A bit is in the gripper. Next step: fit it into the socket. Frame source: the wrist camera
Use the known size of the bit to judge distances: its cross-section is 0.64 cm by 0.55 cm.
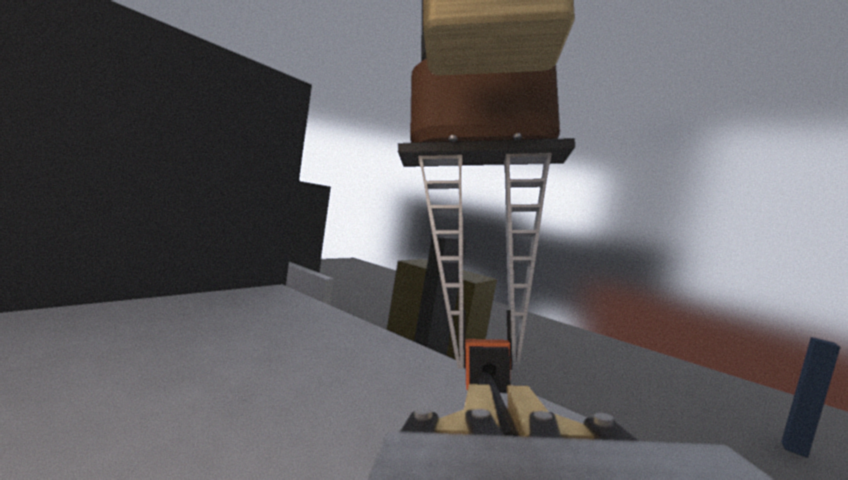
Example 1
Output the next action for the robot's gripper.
Shift the bit 2.7 mm to the right and 2.2 mm toward the top of the picture. Then slide it straight in.
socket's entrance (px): x=489, y=371
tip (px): x=484, y=378
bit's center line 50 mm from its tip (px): x=499, y=415
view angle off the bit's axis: 14°

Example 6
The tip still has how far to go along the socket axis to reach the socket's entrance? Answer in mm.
Unclear when looking along the axis: about 0 to 10 mm. A look from the side would help.
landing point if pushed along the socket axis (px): x=484, y=375
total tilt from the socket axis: 2°
